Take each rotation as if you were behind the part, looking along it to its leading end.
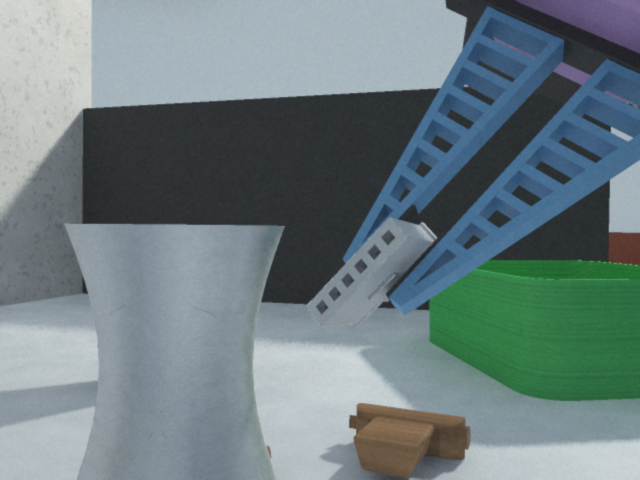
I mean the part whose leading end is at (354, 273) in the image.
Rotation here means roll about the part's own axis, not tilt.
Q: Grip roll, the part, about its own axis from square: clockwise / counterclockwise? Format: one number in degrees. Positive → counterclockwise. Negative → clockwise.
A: +12
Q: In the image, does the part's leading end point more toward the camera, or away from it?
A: toward
